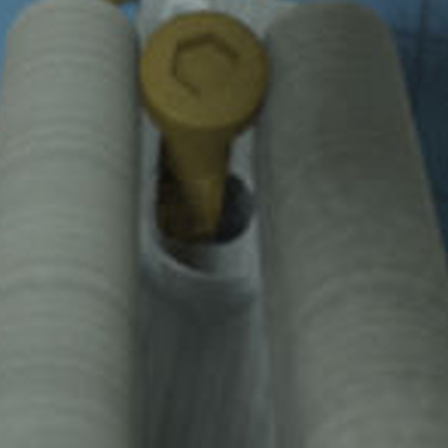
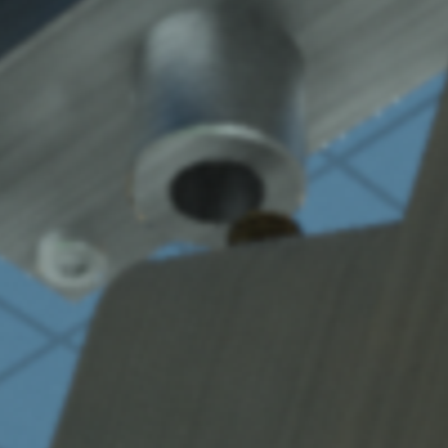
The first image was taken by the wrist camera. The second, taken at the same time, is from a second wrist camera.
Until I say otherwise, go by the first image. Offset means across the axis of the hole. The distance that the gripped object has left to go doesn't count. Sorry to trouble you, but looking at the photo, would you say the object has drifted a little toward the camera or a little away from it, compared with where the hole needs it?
toward

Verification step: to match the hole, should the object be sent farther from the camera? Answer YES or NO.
YES

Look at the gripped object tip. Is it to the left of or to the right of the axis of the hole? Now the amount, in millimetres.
Left, 2 mm

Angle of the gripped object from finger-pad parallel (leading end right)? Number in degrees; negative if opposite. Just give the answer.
0

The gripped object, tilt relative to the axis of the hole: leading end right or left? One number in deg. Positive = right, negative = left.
0
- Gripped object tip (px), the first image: x=187, y=215
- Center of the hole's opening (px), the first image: x=213, y=206
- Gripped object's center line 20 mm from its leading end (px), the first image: x=197, y=128
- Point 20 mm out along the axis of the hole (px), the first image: x=227, y=121
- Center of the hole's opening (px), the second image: x=216, y=192
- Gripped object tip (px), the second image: x=265, y=234
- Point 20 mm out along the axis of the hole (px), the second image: x=214, y=403
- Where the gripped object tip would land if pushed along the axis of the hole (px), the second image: x=265, y=187
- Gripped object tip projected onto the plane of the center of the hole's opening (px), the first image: x=185, y=233
